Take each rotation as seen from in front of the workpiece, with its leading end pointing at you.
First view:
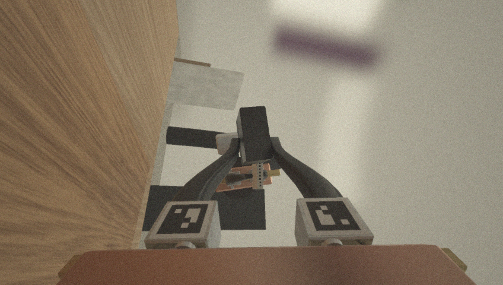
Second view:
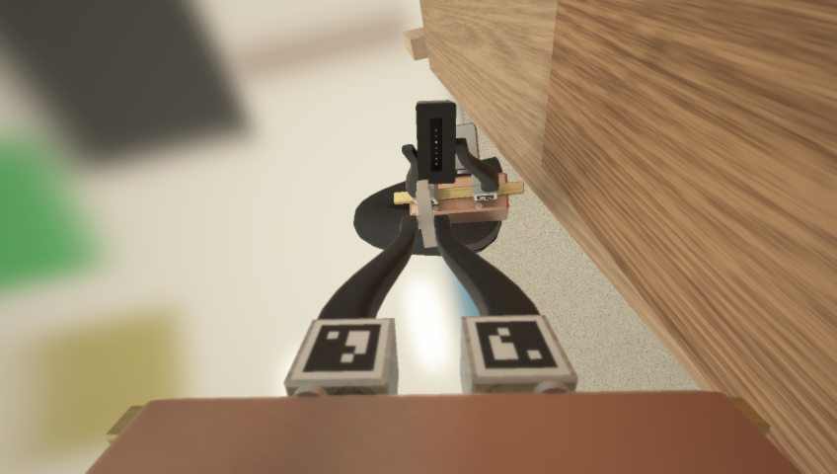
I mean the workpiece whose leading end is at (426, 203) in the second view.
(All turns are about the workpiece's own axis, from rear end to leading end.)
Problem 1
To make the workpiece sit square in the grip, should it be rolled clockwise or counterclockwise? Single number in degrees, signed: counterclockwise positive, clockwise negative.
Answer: 7

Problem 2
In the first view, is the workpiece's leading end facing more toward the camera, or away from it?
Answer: Toward
